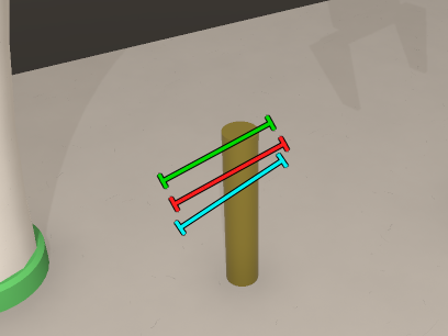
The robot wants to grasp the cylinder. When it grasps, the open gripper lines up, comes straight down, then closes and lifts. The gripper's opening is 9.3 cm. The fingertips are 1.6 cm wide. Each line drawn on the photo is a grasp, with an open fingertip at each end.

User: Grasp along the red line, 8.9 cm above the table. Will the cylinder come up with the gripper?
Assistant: Yes.
